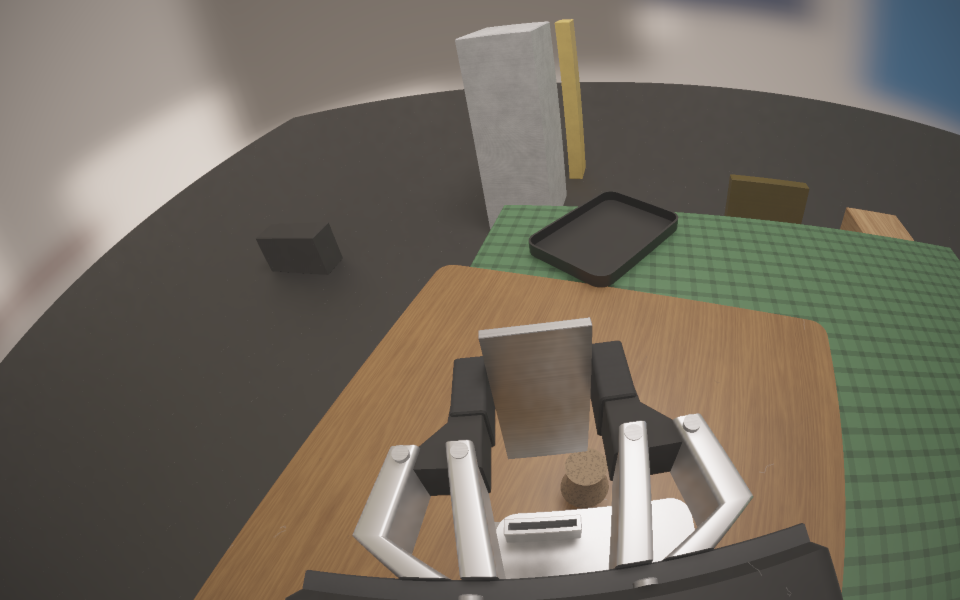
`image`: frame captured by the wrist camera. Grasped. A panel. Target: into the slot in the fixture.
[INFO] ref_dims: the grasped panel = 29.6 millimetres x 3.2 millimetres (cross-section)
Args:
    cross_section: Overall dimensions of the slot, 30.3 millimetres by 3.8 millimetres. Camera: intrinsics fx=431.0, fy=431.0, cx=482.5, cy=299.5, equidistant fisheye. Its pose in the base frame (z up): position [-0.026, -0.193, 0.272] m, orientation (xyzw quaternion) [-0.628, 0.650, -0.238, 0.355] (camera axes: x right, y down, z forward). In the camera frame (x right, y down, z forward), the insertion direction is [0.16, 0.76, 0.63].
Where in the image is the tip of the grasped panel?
(547, 452)

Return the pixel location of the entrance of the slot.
(542, 525)

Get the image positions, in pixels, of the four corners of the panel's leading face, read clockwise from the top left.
(507, 452), (586, 444), (587, 451), (508, 459)

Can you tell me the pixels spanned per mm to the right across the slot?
2.3

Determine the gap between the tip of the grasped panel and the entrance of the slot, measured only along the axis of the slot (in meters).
0.0429

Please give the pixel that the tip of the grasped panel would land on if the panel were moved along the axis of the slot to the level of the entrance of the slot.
(551, 496)

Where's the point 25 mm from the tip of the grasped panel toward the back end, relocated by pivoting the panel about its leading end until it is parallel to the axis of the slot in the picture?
(544, 415)

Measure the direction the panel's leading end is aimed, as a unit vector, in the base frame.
[0.00, 0.00, -1.00]

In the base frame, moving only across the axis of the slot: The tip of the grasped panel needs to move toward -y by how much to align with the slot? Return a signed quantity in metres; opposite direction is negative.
-0.0044

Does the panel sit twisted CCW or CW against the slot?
It sits twisted 2° CCW.

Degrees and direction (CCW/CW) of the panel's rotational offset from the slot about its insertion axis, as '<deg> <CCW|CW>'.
2 CCW

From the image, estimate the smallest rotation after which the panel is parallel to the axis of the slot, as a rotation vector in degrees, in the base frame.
[0, 0, 0]

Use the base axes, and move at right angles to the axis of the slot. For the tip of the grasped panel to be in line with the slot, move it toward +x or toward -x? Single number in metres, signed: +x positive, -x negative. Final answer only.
-0.0138

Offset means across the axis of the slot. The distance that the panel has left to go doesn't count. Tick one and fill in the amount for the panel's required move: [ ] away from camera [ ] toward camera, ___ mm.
Toward camera, 13.5 mm
